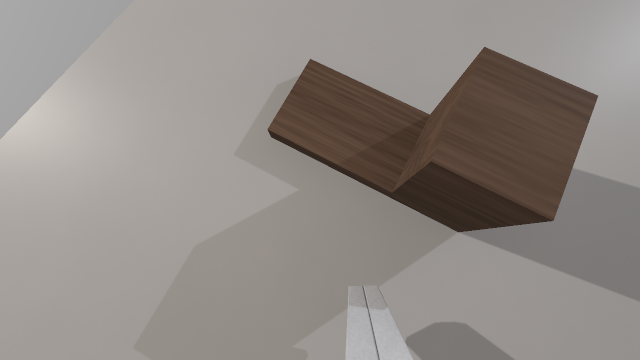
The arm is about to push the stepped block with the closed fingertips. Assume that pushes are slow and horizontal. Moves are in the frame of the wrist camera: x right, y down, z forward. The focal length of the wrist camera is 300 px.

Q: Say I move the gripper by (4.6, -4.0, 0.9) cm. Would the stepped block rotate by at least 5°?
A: Yes

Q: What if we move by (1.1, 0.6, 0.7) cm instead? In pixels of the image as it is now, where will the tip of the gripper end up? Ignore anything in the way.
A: (387, 310)

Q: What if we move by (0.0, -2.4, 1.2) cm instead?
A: (358, 232)

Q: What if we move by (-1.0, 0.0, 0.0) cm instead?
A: (335, 301)

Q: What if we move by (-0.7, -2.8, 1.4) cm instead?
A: (340, 221)

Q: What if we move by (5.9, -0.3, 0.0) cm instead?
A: (519, 294)
